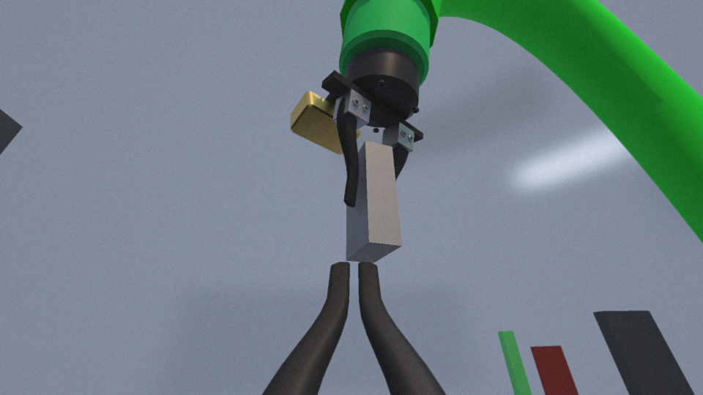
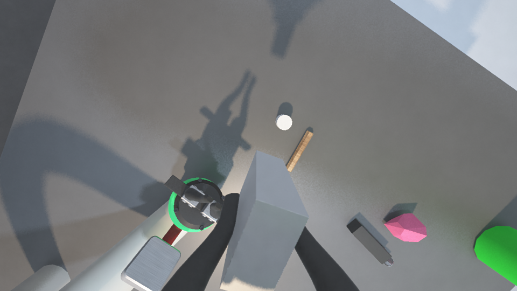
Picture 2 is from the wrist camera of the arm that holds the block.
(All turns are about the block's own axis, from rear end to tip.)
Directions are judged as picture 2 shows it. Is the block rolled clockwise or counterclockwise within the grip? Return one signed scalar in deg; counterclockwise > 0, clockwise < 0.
-21
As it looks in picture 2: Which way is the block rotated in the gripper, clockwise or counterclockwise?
clockwise
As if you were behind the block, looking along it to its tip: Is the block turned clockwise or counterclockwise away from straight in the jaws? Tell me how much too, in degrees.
clockwise, 21°
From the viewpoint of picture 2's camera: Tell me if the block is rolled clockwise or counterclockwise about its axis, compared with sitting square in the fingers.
clockwise
